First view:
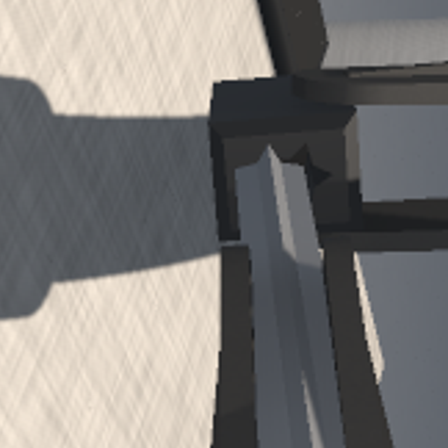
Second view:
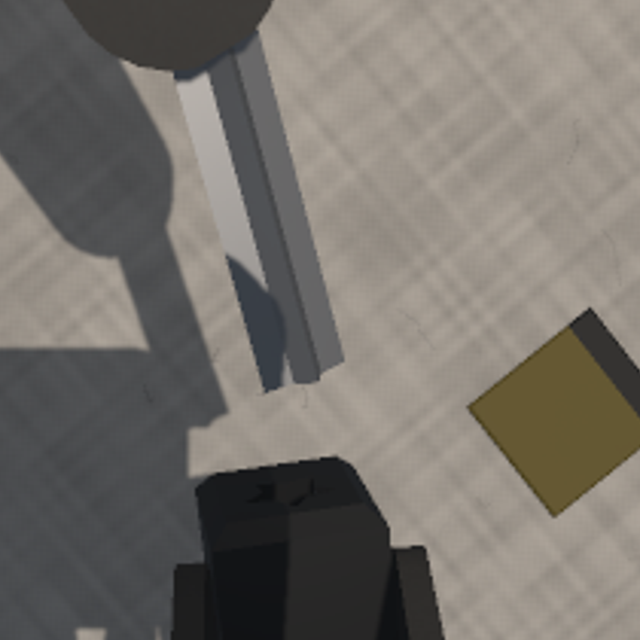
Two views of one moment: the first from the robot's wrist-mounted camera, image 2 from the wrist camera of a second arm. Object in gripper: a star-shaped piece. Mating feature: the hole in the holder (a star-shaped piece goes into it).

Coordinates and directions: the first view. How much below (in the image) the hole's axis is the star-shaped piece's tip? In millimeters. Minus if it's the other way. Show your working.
Tip at x=269, y=177, hole at x=297, y=177
Gap along the axis ≈ 11.7 mm
Pushed straight in, it lands at x=267, y=160
Its miss has a component of 16.6 px toward the top of the picture
Scale that way ≈ 6.43 px/mm
Offset = 16.6 / 6.43 = 2.6 mm
Answer: -2.6
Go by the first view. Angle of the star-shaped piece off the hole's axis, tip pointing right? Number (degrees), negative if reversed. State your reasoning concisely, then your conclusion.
Tip at x=269, y=177
50 mm back along its center line: x=291, y=340
If it were straight, that would be at x=276, y=277
The difference has a component of 16.6 px right
At about 8.79 px/mm, that's 16.6 / 8.79 = 1.9 mm
Its back end leans asin(1.9 / 50) = 2° that way, so its tip points left
Answer: -2
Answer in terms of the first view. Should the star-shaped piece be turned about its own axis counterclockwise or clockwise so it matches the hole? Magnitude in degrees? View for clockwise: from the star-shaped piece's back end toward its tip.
15° clockwise
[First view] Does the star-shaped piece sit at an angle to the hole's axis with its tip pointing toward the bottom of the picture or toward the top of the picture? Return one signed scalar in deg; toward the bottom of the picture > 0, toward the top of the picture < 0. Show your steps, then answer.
Tip at x=269, y=177
50 mm back along its center line: x=291, y=340
If it were straight, that would be at x=276, y=277
The difference has a component of 65.6 px toward the bottom of the picture
At about 8.36 px/mm, that's 65.6 / 8.36 = 7.8 mm
Its back end leans asin(7.8 / 50) = 9° that way, so its tip points toward the top of the picture
Answer: -9
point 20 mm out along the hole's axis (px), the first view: x=302, y=209
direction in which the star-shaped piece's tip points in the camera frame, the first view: [-0.02, -0.47, 0.88]
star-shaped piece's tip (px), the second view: x=299, y=375
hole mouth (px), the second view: x=289, y=491
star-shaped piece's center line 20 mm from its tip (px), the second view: x=249, y=195
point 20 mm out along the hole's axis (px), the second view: x=268, y=310
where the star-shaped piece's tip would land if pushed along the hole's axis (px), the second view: x=310, y=476
